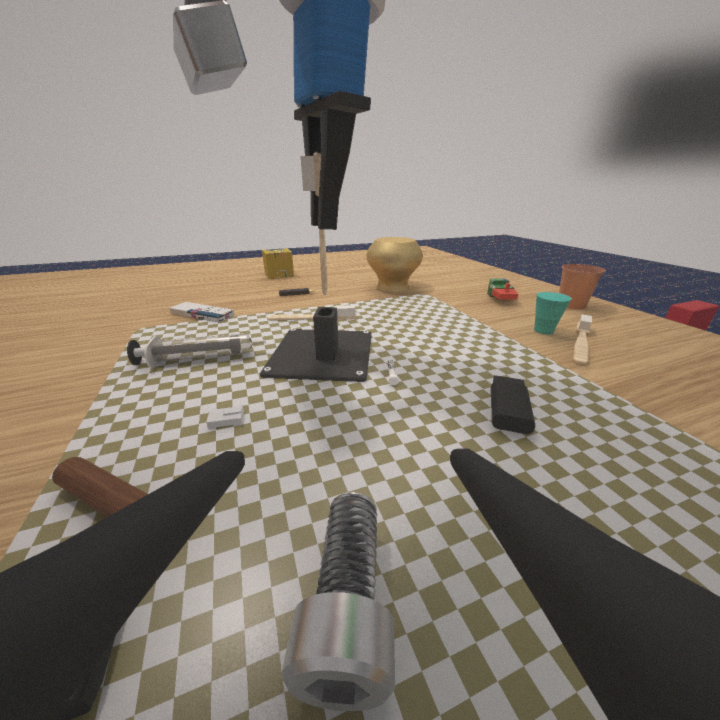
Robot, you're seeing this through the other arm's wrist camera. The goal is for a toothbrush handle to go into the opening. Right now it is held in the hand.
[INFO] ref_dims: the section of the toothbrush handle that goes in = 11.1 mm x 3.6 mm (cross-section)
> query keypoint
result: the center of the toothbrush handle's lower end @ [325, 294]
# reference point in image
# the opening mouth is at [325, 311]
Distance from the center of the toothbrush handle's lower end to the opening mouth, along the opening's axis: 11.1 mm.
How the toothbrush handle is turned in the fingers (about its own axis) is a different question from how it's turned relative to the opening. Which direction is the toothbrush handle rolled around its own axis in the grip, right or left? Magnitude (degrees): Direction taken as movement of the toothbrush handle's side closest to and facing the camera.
Unclear from this view: somewhere between 49° left and 14° left. A closer look or another angle would help.

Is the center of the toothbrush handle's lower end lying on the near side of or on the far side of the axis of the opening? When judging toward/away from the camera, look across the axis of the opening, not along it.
Far side

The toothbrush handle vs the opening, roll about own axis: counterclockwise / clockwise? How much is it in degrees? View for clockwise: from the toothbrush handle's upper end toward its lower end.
Hard to tell from this view: probably between 30° clockwise and 5° counterclockwise. I'd look again from closer, or from another side.

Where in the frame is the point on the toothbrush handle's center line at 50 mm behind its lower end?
[321, 229]

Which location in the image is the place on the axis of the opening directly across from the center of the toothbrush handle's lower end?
[324, 298]

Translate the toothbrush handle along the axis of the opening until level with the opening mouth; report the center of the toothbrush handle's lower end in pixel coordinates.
[325, 306]
